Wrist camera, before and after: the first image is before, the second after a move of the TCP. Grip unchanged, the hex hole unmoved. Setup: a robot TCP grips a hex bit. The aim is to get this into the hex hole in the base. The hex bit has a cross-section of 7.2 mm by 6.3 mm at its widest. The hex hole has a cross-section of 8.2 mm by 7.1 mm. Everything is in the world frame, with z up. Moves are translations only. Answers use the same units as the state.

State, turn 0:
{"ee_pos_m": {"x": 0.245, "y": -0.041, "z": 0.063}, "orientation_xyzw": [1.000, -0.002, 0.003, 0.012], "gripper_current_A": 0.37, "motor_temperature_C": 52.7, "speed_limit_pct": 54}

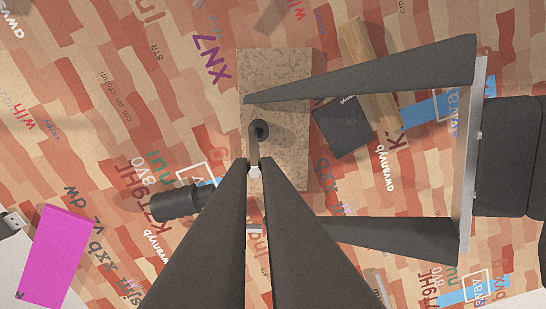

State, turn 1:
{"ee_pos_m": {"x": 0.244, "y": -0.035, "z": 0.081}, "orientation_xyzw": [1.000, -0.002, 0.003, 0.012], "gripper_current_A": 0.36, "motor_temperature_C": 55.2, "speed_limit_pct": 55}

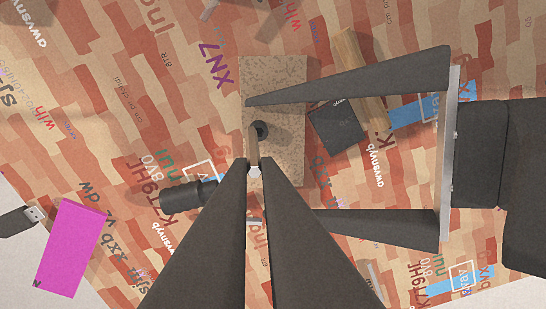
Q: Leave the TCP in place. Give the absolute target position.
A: {"x": 0.244, "y": -0.035, "z": 0.081}

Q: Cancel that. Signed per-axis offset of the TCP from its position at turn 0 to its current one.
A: {"x": -0.001, "y": 0.006, "z": 0.018}
